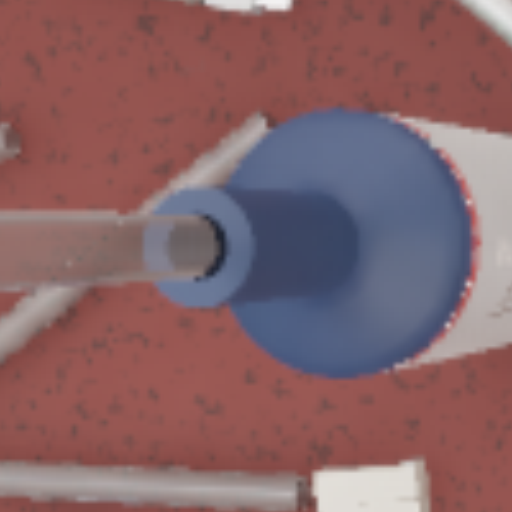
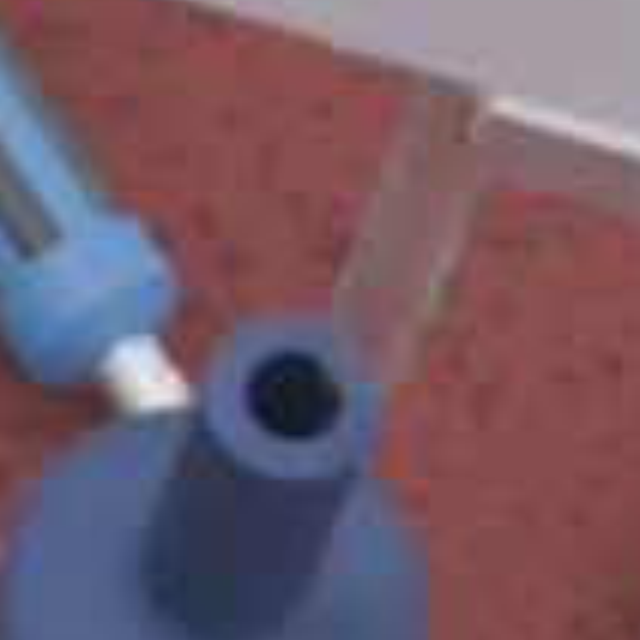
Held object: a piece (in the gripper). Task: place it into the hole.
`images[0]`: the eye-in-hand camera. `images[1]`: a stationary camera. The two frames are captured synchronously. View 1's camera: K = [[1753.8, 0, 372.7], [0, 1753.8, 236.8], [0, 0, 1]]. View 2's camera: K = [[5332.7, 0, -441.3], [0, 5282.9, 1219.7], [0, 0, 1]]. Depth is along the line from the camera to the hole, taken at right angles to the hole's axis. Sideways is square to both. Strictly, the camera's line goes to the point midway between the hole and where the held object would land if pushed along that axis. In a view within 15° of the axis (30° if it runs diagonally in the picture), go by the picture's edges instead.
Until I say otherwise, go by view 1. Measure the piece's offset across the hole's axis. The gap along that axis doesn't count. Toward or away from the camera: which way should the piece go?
Away from the camera
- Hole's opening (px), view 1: (197, 246)
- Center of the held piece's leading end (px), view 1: (188, 246)
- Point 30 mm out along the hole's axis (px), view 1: (47, 250)
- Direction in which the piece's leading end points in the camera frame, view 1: [0.36, -0.01, 0.93]
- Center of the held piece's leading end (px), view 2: (364, 355)
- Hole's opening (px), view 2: (293, 395)
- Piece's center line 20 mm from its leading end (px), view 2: (415, 228)
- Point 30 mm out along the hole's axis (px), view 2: (370, 207)
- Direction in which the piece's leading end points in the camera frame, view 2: [-0.02, 0.26, 0.97]
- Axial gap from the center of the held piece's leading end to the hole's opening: 9.0 mm
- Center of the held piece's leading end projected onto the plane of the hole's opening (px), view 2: (341, 408)
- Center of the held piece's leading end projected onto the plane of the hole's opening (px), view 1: (227, 245)
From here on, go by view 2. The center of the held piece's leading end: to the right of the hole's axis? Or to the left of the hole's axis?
Right
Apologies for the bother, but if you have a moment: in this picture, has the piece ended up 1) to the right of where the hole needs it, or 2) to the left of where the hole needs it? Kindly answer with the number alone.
1
